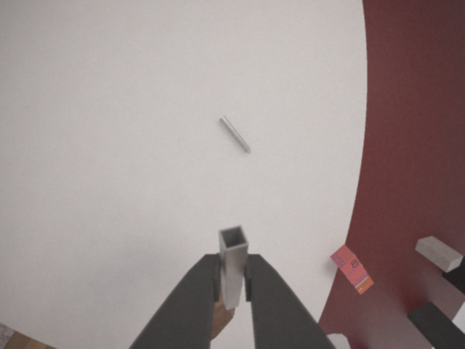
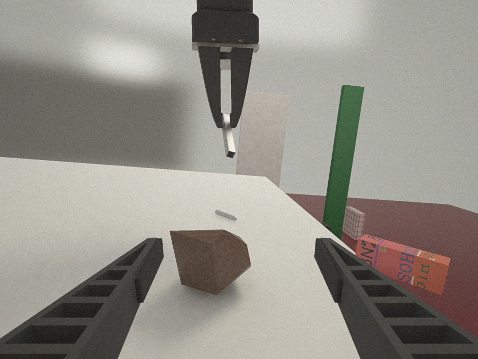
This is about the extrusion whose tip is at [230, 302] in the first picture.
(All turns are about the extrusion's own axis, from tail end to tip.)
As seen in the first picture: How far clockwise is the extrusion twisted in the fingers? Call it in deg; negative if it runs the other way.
-18
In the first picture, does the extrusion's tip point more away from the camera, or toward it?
Away
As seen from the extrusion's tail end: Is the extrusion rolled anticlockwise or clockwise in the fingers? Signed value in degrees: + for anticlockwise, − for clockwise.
18
